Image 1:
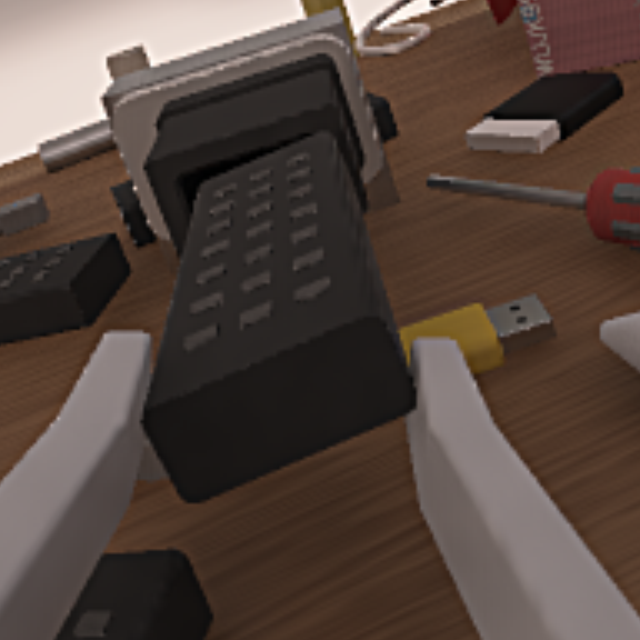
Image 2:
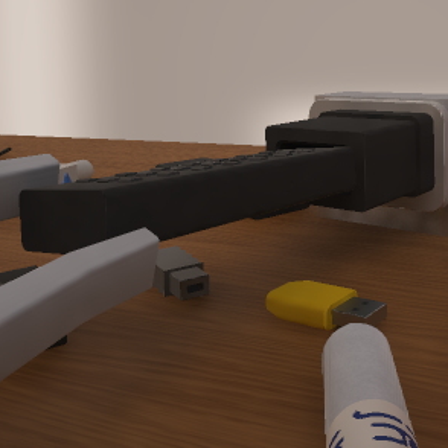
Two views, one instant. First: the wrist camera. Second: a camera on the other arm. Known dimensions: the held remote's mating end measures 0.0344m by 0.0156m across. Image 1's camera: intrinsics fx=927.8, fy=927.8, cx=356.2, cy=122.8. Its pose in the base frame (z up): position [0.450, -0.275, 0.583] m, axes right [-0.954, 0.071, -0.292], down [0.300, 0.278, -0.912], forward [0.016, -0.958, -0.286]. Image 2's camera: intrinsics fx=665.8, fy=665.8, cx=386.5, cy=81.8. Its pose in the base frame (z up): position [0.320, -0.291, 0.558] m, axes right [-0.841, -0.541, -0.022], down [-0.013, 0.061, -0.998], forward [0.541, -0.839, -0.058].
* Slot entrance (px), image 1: (257, 187)
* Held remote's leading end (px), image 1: (275, 185)
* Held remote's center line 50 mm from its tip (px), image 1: (277, 262)
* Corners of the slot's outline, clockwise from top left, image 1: (176, 179), (317, 135), (337, 196), (200, 239)
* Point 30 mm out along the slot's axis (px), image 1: (253, 236)
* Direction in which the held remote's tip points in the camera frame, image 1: [-0.09, -0.22, 0.97]
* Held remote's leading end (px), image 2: (317, 168)
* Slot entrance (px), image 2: (312, 167)
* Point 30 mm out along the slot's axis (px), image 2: (257, 181)
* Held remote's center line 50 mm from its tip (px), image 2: (220, 189)
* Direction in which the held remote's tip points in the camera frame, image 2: [0.51, -0.01, 0.86]
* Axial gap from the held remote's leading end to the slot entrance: 3 mm
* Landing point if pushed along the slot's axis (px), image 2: (322, 167)
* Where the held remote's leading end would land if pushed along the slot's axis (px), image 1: (276, 180)
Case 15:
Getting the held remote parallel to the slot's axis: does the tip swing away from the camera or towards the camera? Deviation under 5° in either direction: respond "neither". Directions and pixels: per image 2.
neither
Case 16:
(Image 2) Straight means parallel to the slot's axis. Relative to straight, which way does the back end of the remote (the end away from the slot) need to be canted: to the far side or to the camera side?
Far side
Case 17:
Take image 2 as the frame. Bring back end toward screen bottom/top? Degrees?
Toward screen bottom, 2°
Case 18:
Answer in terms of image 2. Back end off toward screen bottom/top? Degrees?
Toward screen top, 2°
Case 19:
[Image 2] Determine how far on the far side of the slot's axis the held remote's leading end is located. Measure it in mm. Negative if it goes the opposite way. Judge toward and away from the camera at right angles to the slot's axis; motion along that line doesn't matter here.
-5
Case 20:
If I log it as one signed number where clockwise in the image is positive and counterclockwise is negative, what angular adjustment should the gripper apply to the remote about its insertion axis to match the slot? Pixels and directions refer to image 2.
5°
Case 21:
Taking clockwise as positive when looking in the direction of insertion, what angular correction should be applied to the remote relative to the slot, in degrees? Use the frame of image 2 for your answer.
5°
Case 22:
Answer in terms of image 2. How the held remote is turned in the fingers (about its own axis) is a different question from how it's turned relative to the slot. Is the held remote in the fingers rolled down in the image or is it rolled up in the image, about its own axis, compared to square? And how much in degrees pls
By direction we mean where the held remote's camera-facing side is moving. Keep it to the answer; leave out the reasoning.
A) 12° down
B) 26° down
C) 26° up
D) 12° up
C
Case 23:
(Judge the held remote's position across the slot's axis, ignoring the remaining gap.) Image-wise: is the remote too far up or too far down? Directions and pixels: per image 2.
Too far down
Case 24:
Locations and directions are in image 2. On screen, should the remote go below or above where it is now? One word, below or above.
above
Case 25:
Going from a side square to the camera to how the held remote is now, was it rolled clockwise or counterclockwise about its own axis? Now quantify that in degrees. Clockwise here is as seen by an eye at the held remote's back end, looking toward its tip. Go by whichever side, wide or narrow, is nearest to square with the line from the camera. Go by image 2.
Clockwise, 8°
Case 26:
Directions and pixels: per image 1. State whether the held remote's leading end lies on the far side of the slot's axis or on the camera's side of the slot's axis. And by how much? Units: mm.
Camera's side, 2 mm
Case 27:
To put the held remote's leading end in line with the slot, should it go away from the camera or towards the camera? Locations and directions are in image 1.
Away
